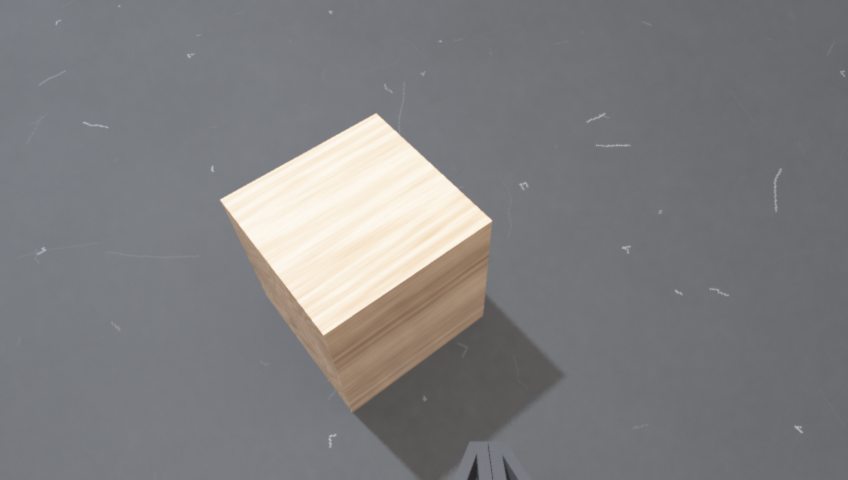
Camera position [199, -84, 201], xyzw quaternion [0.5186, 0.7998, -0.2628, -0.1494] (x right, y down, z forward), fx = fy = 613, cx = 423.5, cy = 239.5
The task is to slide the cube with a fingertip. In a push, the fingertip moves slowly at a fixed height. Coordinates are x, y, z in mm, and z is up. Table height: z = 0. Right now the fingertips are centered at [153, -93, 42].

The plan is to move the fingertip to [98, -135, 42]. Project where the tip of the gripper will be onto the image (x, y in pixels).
[428, 237]

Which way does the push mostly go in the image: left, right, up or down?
up

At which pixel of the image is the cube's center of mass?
[364, 263]

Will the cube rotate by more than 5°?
Yes.

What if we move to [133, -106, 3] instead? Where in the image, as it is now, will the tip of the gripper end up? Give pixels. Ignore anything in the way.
[469, 414]

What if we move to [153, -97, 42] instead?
[474, 445]
